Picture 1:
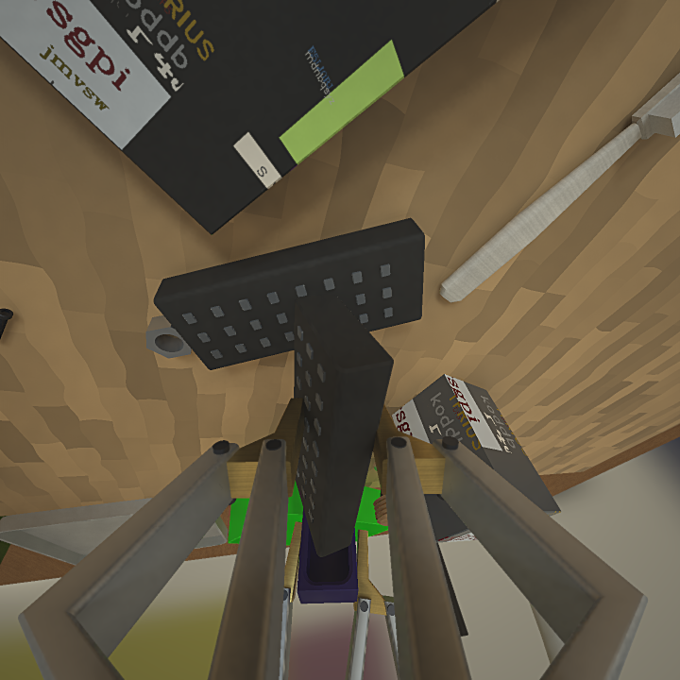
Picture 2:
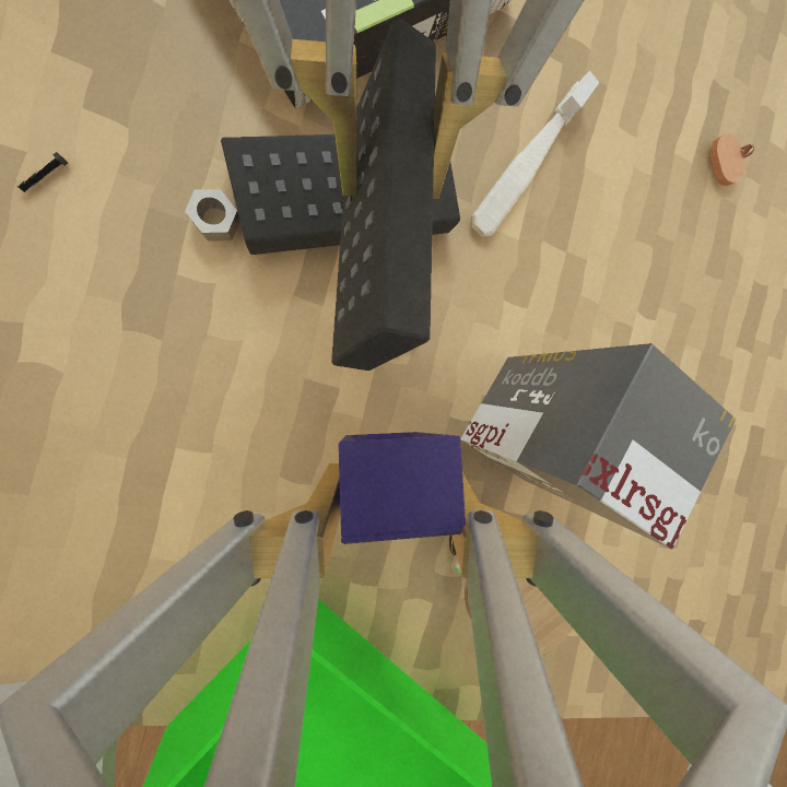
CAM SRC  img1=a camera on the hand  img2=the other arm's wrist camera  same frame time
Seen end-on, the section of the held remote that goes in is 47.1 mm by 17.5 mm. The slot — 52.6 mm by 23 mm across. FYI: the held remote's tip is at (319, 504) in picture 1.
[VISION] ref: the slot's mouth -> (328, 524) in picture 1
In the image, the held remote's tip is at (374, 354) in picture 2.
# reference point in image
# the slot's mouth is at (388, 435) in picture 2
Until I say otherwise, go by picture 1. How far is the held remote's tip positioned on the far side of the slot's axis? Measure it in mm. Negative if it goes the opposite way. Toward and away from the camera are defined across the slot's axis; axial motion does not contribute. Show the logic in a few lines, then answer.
Picture 1: leading end at (319, 504), slot at (328, 524)
Picture 2: leading end at (374, 354), slot at (388, 435)
Let g be the gap along the axis, d the offset away from picture 1's camera, and s the offset to the right in picture 1
s ≈ -3.9 mm
In picture 1 it looks 9.5 mm out along the axis: 0.36 g + 0.93 d + 0.03 s = 9.5
In picture 2 it looks 27.9 mm out along the axis: 1.0 g + 0.03 d + 0.01 s = 27.9
Solving: g = 28.0 mm, d = -0.5 mm
Final answer: -0.5
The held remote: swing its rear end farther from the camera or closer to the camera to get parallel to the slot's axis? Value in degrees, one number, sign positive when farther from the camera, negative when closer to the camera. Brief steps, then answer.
If it were straight, the held remote would be seen about 24° from end-on
It's seen about 28° from end-on
Its rear end leans 28 - 24 = 4° farther from the camera, so its leading end points closer to the camera
Final answer: -4
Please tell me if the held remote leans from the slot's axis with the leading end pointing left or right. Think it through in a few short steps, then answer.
Leading end at (319, 504)
50 mm back along its center line: (325, 443)
If it were straight, that would be at (314, 450)
The difference has a component of 11.5 px right
At about 2.32 px/mm, that's 11.5 / 2.32 = 5.0 mm
Its rear end leans asin(5.0 / 50) = 6° that way, so its leading end points left
Final answer: left
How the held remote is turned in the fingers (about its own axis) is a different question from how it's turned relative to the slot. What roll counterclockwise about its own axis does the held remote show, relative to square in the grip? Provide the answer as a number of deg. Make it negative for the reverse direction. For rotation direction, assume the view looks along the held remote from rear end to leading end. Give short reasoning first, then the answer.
Across its leading end, its midline runs from (305, 509) to (333, 499)
Square in the fingers, that would run from (304, 503) to (334, 504)
So it's rolled about 21° counterclockwise
Final answer: 21
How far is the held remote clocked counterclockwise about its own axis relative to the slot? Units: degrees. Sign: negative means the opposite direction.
21
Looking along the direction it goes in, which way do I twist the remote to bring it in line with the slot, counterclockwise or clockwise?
Twist it 21° clockwise.
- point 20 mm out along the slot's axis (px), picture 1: (327, 509)
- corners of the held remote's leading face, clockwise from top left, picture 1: (294, 471), (319, 463), (350, 543), (319, 557)
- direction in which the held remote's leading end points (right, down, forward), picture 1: [-0.09, 0.84, 0.54]
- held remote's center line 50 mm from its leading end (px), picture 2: (380, 225)
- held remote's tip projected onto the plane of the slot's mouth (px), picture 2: (377, 435)
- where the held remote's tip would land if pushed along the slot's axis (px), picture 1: (321, 526)
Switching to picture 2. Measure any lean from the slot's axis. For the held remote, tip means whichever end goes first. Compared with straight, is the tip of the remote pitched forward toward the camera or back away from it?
The tip is pitched forward toward the camera.
